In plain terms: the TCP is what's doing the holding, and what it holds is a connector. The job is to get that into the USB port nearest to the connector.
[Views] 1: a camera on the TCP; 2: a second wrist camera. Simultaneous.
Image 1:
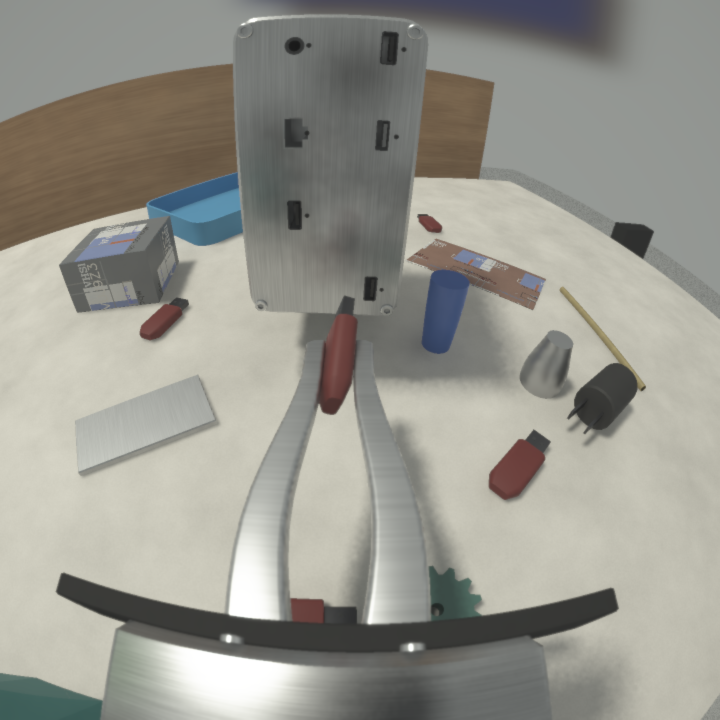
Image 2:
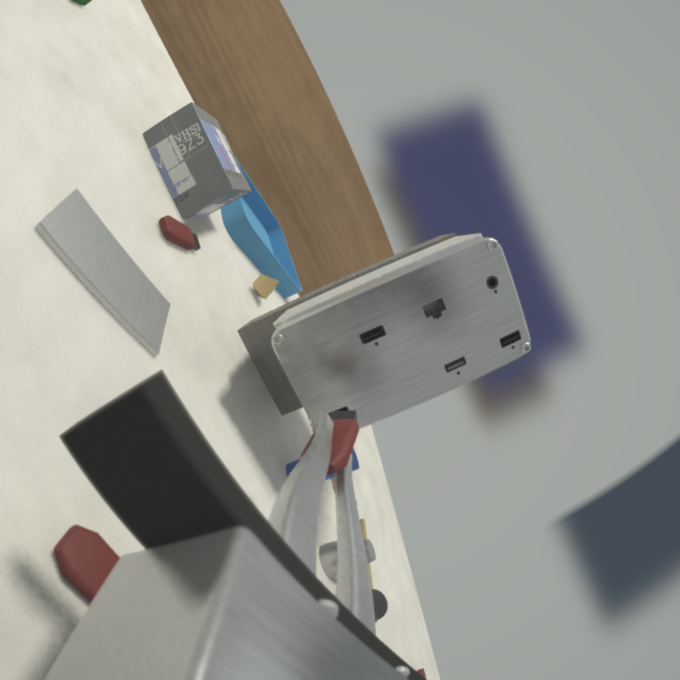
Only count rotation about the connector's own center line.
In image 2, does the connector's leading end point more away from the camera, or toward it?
Away
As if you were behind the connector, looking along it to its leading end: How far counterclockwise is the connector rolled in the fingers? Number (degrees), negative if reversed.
-19
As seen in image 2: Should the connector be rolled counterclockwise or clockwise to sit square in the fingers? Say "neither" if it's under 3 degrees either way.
Counterclockwise
